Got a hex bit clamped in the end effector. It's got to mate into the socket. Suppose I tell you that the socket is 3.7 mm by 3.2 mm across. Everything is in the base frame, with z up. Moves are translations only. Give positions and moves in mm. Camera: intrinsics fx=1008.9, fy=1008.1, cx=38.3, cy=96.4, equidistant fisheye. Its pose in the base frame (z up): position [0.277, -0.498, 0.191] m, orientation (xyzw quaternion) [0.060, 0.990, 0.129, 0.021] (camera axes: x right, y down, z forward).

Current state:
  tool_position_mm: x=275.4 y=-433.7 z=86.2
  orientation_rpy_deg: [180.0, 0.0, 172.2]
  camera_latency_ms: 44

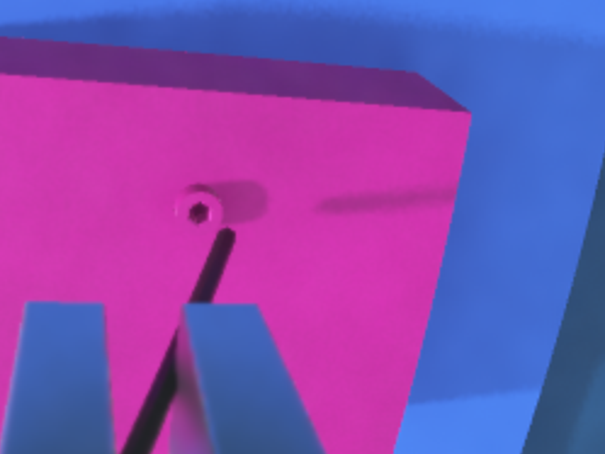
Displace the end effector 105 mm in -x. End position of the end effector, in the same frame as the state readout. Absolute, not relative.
x=170.4 y=-433.7 z=86.2
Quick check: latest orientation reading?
[180.0, 0.0, 172.2]
